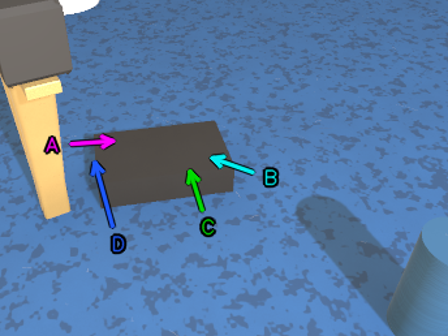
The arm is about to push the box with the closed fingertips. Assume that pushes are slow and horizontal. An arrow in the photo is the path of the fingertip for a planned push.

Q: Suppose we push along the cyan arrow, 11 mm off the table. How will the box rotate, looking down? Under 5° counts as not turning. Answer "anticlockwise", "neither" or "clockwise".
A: anticlockwise
